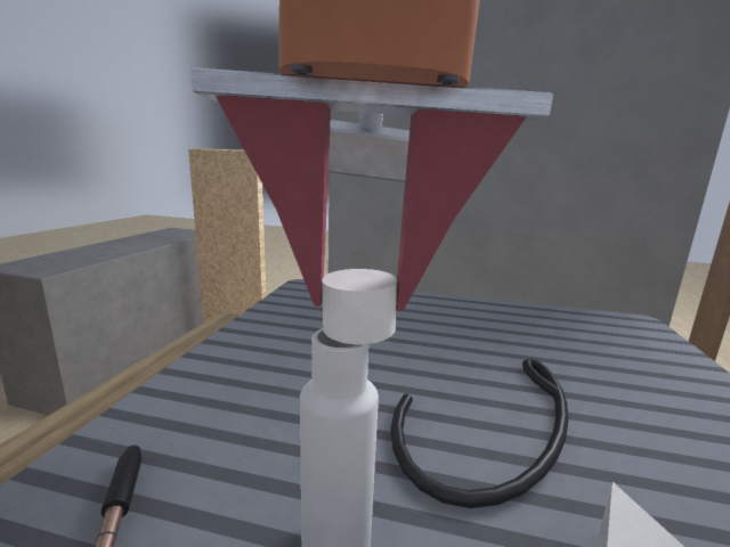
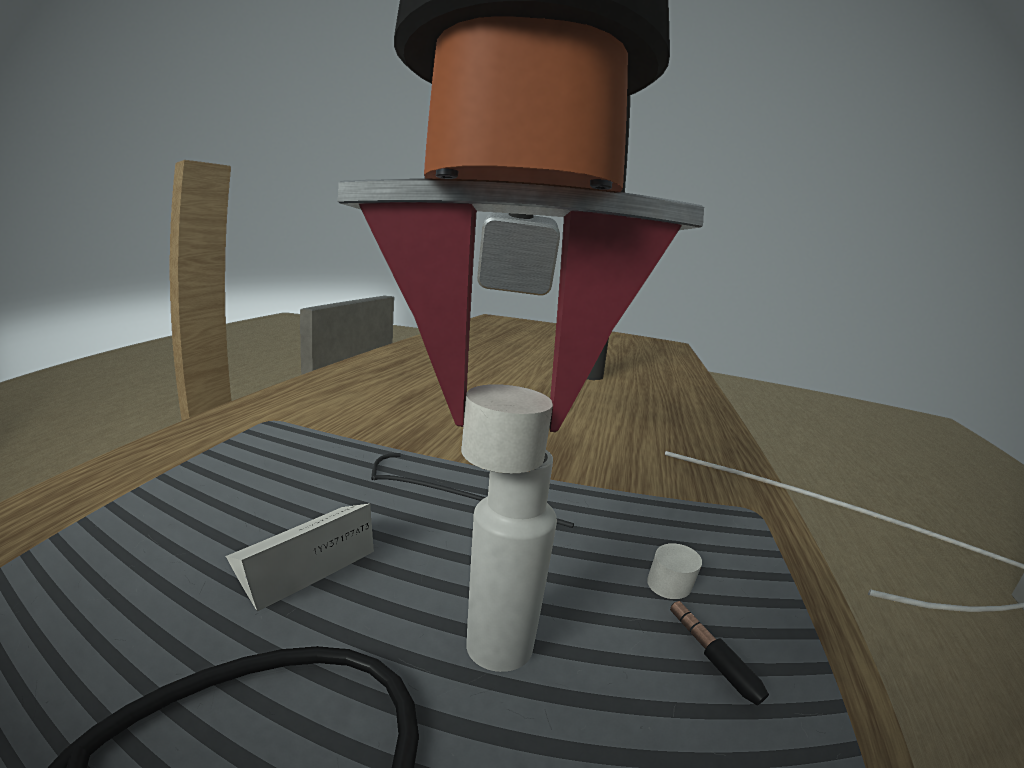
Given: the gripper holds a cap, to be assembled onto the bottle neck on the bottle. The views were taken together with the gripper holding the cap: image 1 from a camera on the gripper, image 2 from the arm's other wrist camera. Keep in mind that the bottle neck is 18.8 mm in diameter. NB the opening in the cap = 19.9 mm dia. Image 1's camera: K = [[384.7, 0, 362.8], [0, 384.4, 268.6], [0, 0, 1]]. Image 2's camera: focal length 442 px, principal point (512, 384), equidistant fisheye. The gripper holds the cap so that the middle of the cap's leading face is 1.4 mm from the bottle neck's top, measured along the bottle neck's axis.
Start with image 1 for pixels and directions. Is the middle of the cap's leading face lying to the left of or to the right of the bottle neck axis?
right

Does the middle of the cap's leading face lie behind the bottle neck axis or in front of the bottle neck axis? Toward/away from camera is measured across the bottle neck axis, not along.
behind

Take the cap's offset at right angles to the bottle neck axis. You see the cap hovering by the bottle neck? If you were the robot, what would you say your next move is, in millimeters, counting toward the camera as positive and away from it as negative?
+3.7 mm

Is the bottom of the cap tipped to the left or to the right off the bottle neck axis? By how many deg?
2° right

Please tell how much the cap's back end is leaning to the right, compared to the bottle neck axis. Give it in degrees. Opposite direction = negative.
-2
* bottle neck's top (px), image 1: (340, 336)
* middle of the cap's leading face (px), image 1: (359, 328)
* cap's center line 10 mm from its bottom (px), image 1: (359, 300)
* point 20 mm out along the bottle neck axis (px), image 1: (341, 278)
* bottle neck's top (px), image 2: (522, 454)
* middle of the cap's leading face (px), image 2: (502, 454)
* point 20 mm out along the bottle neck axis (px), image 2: (529, 391)
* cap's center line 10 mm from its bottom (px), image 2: (506, 422)
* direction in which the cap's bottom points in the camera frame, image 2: [-0.12, 0.95, 0.28]
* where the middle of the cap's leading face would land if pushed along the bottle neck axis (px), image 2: (502, 458)
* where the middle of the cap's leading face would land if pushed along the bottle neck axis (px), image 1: (359, 332)

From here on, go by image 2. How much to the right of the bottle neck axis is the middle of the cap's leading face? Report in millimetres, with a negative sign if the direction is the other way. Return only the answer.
-5.9

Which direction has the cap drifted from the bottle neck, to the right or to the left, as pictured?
It has drifted to the left.
